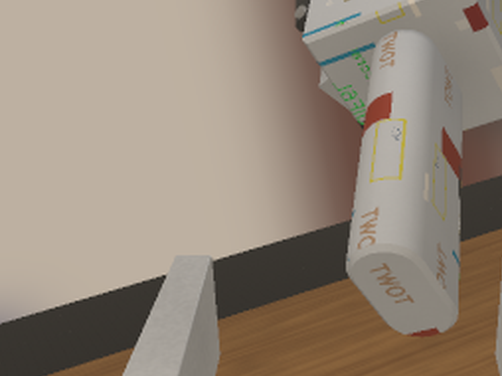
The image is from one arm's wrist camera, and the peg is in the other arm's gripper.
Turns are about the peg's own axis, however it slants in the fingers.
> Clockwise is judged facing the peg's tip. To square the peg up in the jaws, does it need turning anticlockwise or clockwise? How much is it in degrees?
anticlockwise, 19.5 degrees
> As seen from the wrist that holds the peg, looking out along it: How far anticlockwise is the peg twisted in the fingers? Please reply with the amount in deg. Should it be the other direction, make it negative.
19.5
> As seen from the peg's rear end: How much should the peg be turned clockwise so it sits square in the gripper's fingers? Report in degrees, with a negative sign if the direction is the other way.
19.5
